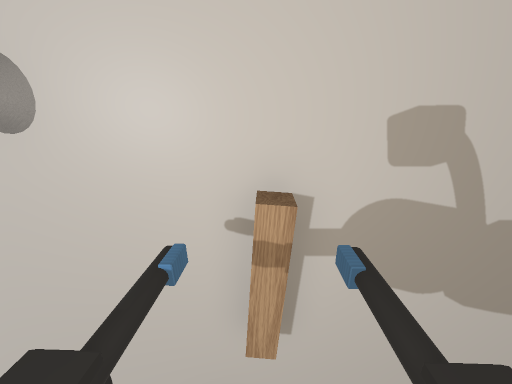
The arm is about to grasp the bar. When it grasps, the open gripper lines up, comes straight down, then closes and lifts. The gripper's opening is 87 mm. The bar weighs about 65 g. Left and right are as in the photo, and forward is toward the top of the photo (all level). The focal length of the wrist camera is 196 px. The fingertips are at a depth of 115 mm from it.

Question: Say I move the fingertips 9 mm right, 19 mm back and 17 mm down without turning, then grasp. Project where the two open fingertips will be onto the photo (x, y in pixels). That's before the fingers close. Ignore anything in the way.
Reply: (211, 261) and (336, 262)

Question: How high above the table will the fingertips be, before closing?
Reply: 30 mm

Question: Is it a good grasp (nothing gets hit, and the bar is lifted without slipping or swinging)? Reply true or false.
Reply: false
